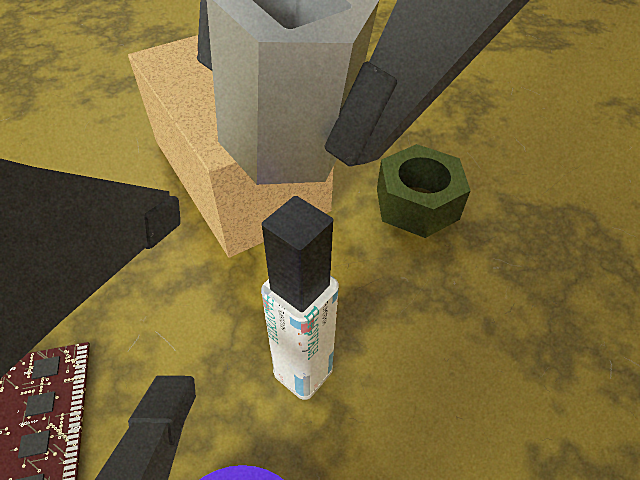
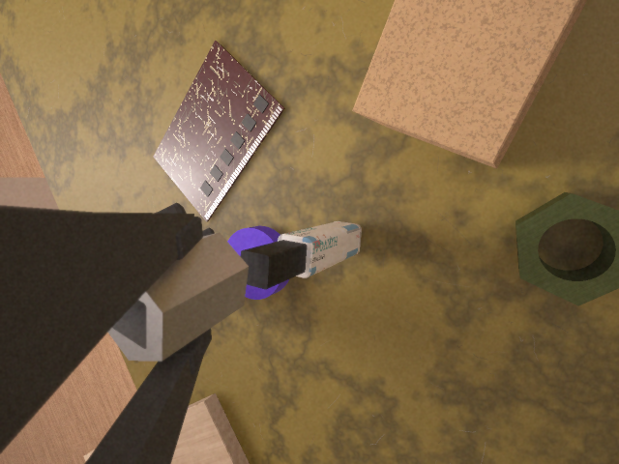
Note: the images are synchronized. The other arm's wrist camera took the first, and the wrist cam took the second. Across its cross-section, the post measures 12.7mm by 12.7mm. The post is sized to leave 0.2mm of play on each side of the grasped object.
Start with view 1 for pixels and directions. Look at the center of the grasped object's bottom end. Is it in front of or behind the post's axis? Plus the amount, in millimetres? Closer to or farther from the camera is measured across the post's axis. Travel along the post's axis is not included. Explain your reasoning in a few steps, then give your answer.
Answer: View 1: leading end at (284, 141), post at (297, 221)
View 2: leading end at (217, 271), post at (253, 269)
Let g be the gap along the axis, d the offset away from view 1's camera, and s the offset to the right in view 1
s ≈ -2.0 mm
In view 1 it looks 16.8 mm out along the axis: 0.66 g + 0.75 d + 0.01 s = 16.8
In view 2 it looks 10.9 mm out along the axis: 0.63 g - 0.74 d - 0.23 s = 10.9
Solving: g = 21.1 mm, d = 3.9 mm
Answer: 3.9 mm behind

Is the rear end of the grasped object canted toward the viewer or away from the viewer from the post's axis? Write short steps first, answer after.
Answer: Leading end at (284, 141)
20 mm back along its center line: (291, 57)
If it were straight, that would be at (278, 50)
The difference has a component of 5.9 px toward the viewer
At about 3.03 px/mm, that's 5.9 / 3.03 = 1.9 mm
Its rear end leans asin(1.9 / 20) = 5° that way, so its leading end points away from the viewer
Answer: Toward

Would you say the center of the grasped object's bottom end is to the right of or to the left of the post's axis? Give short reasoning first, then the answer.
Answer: Leading end at (284, 141), post at (297, 221)
Gap along the axis ≈ 21.0 mm
Pushed straight on, it lands at (288, 209)
Its miss has a component of 8.5 px to the left
Scale that way ≈ 4.16 px/mm
Offset = 8.5 / 4.16 = 2.0 mm
Answer: Left

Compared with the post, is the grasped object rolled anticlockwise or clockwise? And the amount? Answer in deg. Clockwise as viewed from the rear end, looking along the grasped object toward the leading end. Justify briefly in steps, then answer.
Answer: Across its leading end, its midline runs from (236, 163) to (327, 120)
Matched to the post, that would run from (244, 170) to (320, 115)
So it's rolled about 11° clockwise
Answer: 11° clockwise

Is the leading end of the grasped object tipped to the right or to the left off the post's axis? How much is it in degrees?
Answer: 6° left
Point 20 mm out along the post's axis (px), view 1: (295, 157)
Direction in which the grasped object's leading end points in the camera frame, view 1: [-0.12, 0.55, 0.82]
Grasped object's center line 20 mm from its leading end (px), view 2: (164, 298)
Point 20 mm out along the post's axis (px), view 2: (215, 283)
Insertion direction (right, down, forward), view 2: [0.47, -0.12, 0.87]
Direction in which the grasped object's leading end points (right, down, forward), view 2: [0.48, -0.26, 0.84]
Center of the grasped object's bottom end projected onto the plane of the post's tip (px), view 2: (257, 259)

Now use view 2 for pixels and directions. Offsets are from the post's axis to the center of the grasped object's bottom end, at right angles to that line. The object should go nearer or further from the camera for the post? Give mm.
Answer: Further, 3.1 mm.

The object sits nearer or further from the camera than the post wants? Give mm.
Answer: Nearer, 3.1 mm.
